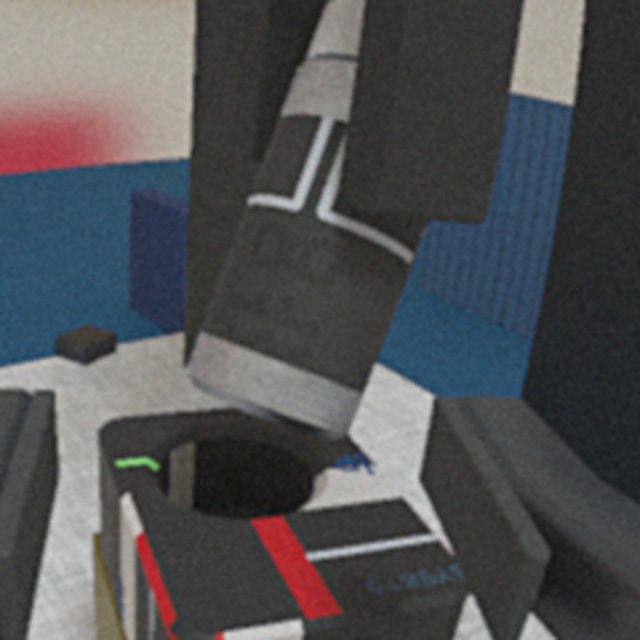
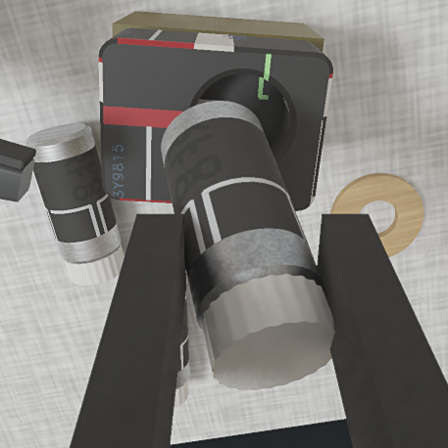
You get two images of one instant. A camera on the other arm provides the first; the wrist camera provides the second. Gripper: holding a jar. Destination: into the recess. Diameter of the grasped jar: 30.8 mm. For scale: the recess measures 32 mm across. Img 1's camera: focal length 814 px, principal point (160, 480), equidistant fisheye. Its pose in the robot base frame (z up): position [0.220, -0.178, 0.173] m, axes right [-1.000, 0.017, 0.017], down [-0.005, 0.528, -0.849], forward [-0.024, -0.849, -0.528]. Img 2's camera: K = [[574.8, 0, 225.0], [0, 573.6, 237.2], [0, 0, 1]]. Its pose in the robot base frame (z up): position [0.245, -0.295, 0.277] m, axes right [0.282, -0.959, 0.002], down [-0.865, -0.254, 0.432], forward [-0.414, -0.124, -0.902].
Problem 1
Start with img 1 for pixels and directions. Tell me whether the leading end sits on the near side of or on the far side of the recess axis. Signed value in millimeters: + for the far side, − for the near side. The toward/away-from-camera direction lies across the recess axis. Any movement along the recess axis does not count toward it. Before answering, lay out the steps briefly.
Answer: Img 1: leading end at (263, 411), recess at (237, 468)
Img 2: leading end at (211, 139), recess at (241, 124)
Let g be the gap along the axis, d the offset away from img 1's camera, and s the offset to the right in img 1
s ≈ 4.1 mm
In img 1 it looks 10.3 mm out along the axis: 0.86 g + 0.51 d - 0.01 s = 10.3
In img 2 it looks -9.6 mm across the axis (right is positive): 0.85 d - 0.53 s = -9.6
Solving: g = 17.2 mm, d = -8.7 mm
=> -8.7
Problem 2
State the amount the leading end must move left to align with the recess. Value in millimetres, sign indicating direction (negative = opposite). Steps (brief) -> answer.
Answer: Leading end at (263, 411), recess at (237, 468)
Gap along the axis ≈ 17.2 mm
Pushed straight in, it lands at (256, 493)
Its miss has a component of 21.5 px right
Scale that way ≈ 5.19 px/mm
Offset = 21.5 / 5.19 = 4.1 mm
=> 4.1
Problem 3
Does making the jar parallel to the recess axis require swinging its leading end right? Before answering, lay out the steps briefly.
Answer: Leading end at (263, 411)
30 mm back along its center line: (323, 253)
If it were straight, that would be at (276, 247)
The difference has a component of 49.5 px right
At about 5.91 px/mm, that's 49.5 / 5.91 = 8.4 mm
Its rear end leans asin(8.4 / 30) = 16° that way, so its leading end points left
=> Yes
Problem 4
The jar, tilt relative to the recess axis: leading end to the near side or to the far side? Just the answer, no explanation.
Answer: Near side
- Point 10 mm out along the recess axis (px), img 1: (240, 423)
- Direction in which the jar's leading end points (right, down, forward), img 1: [-0.34, 0.92, 0.20]
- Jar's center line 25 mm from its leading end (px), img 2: (228, 198)
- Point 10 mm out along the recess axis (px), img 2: (242, 133)
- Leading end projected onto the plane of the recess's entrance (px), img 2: (212, 124)
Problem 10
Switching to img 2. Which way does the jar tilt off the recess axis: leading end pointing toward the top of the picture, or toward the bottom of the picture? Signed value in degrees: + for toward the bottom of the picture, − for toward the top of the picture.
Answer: -24
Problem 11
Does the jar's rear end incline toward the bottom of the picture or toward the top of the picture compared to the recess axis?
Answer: Down
